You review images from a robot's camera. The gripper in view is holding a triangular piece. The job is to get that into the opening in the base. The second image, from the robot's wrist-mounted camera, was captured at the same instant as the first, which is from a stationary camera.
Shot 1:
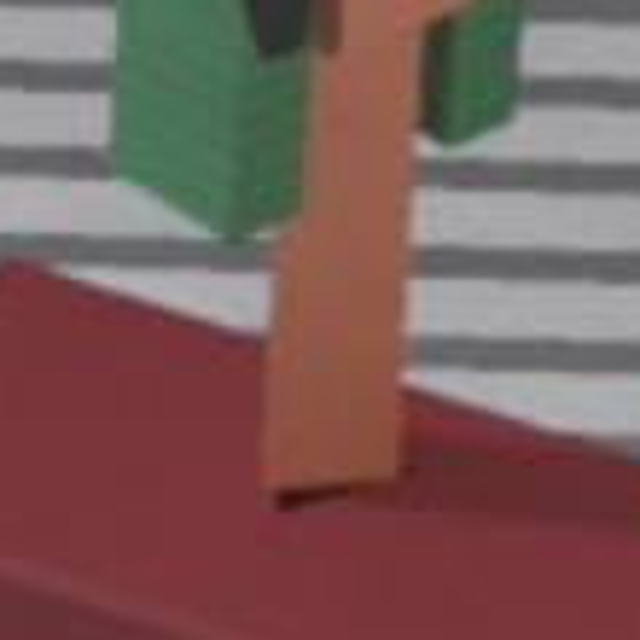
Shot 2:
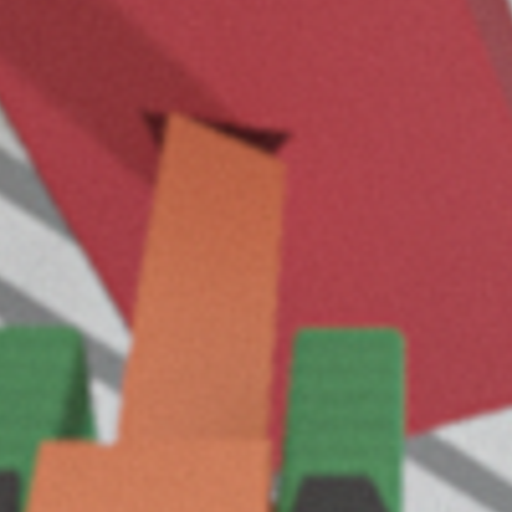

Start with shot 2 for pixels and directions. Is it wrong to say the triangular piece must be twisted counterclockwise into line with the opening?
No

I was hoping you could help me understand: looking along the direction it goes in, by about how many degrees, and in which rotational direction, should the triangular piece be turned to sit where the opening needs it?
20° counterclockwise

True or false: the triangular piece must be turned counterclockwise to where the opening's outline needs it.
True
